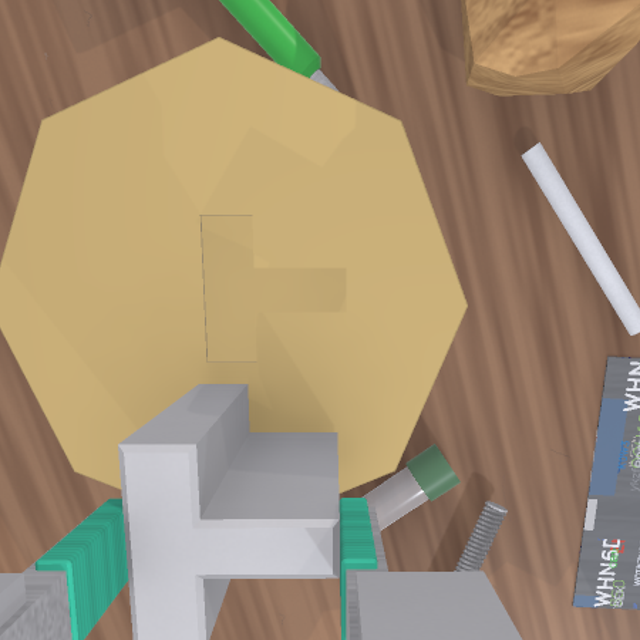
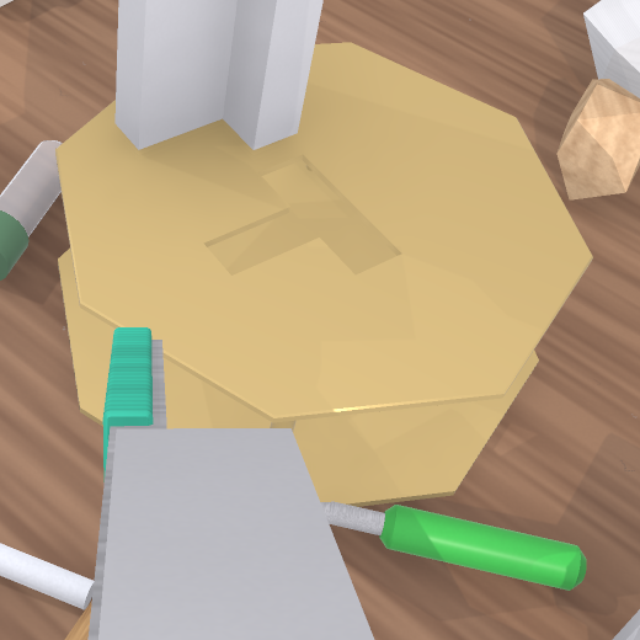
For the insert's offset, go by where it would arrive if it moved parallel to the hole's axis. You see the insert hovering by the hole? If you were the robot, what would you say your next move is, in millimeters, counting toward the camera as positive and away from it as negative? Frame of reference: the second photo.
+34 mm
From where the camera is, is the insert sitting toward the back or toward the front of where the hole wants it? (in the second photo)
back
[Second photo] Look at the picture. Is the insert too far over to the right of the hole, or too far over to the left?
left
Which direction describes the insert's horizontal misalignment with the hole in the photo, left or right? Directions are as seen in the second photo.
Left
